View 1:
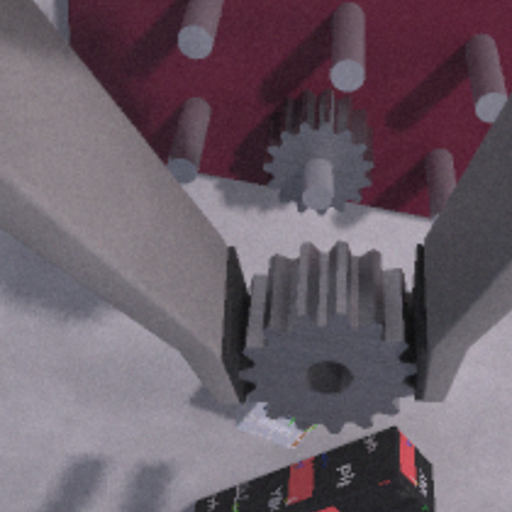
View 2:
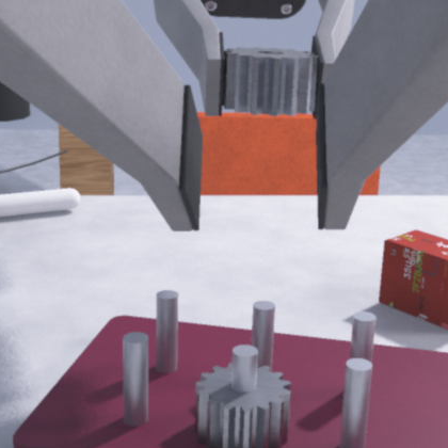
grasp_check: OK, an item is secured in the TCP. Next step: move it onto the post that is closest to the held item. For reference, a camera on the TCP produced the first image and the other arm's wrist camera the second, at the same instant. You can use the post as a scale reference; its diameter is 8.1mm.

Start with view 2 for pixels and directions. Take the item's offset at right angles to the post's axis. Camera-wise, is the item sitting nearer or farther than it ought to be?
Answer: nearer
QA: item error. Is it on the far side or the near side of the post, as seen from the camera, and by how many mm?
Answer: Near side, 5.8 mm
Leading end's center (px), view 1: [330, 305]
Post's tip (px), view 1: [347, 76]
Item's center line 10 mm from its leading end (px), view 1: [329, 344]
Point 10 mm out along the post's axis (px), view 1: [347, 98]
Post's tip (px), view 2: [264, 305]
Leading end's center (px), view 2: [268, 107]
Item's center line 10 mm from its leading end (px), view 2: [269, 76]
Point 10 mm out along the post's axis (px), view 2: [265, 279]
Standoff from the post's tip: 73.3 mm
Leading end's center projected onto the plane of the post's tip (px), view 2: [258, 311]
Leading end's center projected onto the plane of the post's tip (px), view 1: [337, 97]
